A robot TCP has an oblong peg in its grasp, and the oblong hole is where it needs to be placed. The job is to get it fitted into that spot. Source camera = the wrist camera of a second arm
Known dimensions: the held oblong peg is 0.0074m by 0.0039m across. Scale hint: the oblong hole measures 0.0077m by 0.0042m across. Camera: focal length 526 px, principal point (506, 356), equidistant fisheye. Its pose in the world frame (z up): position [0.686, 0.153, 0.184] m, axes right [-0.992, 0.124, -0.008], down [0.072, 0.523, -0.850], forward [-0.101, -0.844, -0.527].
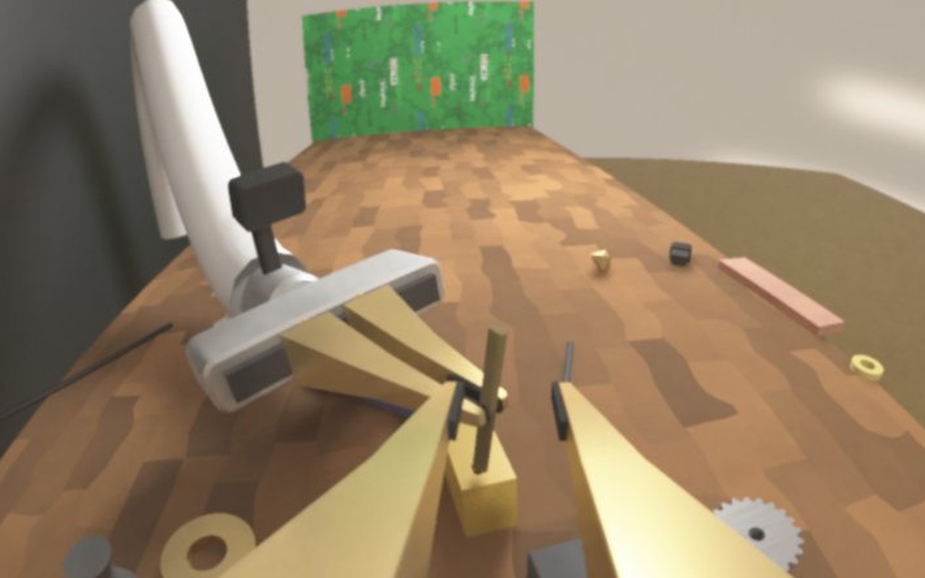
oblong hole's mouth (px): (477, 468)
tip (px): (480, 467)
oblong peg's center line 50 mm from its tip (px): (492, 367)
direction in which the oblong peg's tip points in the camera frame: [-0.12, 0.83, 0.55]
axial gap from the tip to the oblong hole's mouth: 4.1 mm
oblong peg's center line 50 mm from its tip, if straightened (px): (474, 364)
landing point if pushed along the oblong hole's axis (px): (480, 474)
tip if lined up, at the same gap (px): (476, 461)

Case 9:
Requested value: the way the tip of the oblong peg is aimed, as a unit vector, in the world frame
[0.12, -0.05, -0.99]

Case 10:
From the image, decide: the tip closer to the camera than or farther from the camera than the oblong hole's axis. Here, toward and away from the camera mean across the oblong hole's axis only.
closer

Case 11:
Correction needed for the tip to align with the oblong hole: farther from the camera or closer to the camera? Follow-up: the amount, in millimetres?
farther, 3.7 mm

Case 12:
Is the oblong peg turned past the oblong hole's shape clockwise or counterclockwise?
counterclockwise

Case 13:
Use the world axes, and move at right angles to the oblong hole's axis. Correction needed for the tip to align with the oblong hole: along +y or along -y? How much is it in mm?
-y, 3.7 mm

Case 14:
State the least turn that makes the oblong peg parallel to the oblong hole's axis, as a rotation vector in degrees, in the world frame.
[3, 7, 0]

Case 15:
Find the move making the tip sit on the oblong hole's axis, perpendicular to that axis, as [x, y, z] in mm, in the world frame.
[1.1, -3.7, 0.0]

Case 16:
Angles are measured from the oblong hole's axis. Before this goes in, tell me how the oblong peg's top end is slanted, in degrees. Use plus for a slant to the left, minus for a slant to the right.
-7°

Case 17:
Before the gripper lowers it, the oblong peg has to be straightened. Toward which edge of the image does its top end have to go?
Left
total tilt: 8°
